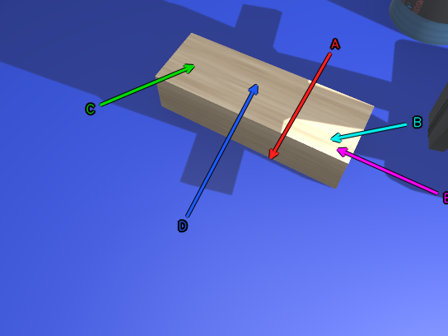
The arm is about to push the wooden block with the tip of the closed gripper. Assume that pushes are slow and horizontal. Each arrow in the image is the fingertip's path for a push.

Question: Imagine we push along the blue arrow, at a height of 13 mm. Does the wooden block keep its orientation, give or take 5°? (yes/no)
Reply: no
